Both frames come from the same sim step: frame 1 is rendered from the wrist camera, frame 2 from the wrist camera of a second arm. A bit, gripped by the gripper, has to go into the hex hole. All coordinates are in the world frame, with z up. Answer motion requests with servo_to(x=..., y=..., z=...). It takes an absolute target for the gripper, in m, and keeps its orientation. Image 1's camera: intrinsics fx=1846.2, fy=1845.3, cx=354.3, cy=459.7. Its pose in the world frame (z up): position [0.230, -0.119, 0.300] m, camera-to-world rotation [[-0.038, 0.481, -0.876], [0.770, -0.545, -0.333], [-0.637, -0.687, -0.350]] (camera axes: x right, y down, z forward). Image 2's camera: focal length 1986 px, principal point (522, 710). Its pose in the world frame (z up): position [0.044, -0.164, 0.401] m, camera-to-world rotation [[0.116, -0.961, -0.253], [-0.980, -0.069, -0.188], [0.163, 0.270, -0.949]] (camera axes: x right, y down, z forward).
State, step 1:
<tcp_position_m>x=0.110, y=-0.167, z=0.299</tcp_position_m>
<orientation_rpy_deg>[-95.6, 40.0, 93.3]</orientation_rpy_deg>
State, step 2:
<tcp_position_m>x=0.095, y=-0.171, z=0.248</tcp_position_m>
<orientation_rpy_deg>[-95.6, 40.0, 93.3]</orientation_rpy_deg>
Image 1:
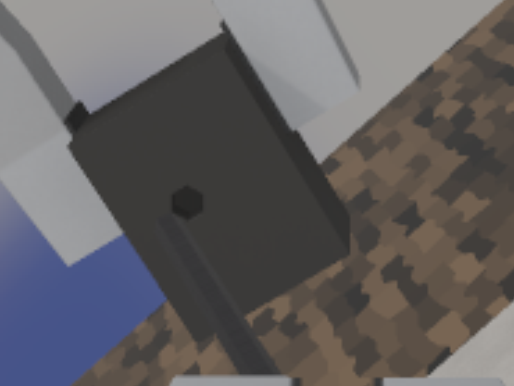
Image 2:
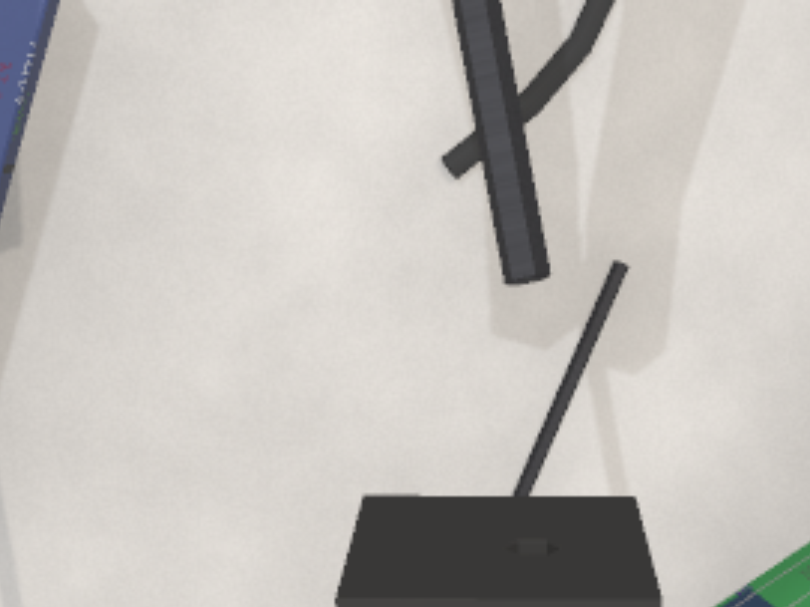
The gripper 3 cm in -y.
servo_to(x=0.095, y=-0.201, z=0.248)
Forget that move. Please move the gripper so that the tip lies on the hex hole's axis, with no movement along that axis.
servo_to(x=0.095, y=-0.172, z=0.246)
